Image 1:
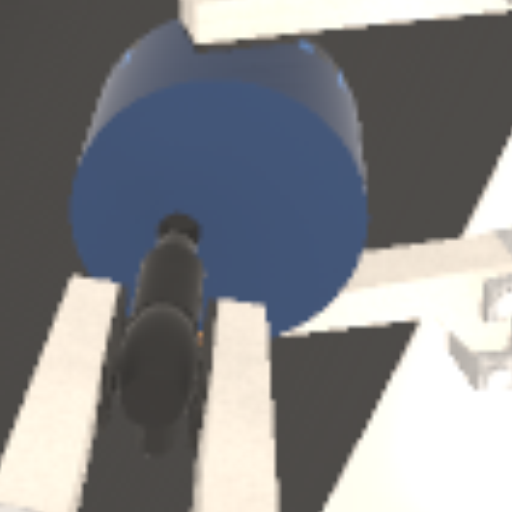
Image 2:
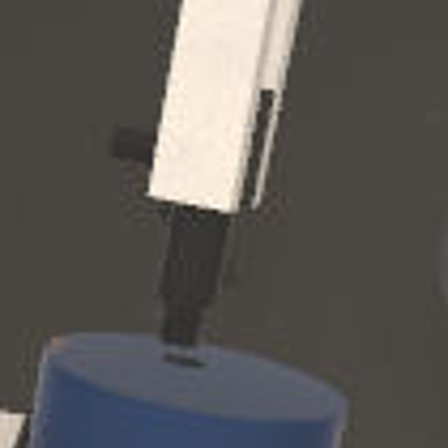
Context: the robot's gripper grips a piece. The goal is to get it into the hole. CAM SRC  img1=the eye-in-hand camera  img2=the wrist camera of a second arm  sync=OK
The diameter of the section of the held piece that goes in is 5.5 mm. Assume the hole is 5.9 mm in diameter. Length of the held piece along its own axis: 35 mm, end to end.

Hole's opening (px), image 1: (178, 233)
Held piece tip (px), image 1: (175, 249)
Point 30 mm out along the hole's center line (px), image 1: (159, 358)
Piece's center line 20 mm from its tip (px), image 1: (163, 330)
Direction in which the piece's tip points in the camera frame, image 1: [0.06, -0.49, 0.87]
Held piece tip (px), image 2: (177, 342)
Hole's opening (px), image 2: (183, 361)
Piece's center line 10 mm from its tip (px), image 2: (191, 271)
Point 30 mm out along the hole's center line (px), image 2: (225, 143)
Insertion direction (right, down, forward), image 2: [-0.19, 0.95, 0.26]
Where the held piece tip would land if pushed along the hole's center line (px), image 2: (174, 359)
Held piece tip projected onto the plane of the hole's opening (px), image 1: (177, 240)
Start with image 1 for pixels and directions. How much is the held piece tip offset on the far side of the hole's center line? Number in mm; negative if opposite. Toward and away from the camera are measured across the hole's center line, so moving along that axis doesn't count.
1
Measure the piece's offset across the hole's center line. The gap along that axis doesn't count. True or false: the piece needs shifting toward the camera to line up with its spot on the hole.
True
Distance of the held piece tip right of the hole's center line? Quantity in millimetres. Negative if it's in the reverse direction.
0
